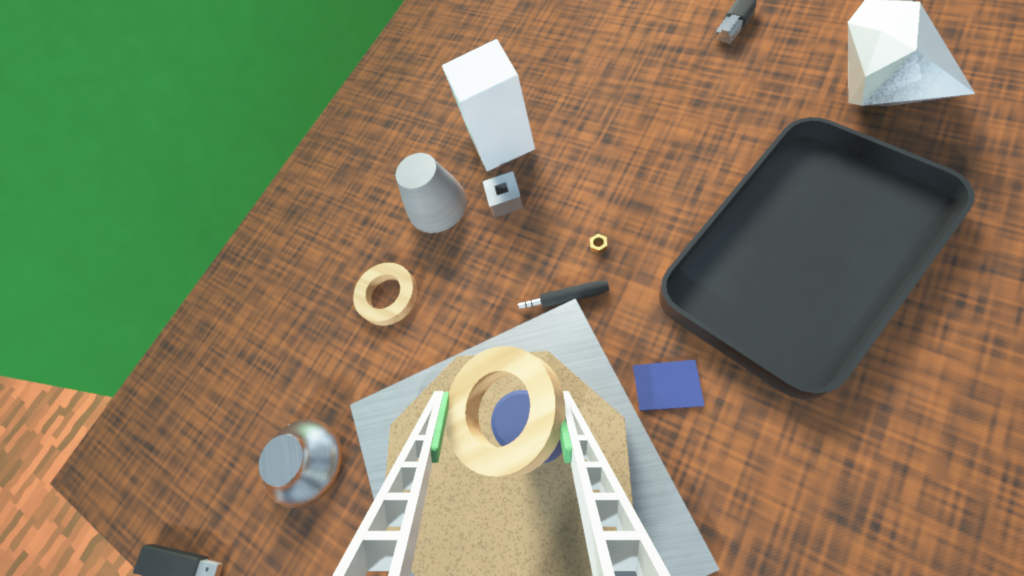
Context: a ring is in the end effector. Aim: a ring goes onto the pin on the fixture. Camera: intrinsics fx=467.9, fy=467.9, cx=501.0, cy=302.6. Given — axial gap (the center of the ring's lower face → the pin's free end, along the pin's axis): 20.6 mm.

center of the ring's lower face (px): [509, 411]
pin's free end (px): [520, 420]
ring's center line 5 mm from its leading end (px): [501, 409]
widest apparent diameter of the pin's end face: 54 px
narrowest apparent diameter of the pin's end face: 51 px
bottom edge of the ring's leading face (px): [509, 477]
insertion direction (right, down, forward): [0.22, 0.37, 0.90]
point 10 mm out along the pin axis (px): [515, 416]
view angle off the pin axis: 13°
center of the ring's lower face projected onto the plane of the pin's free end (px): [520, 420]
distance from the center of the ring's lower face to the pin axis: 0.2 mm
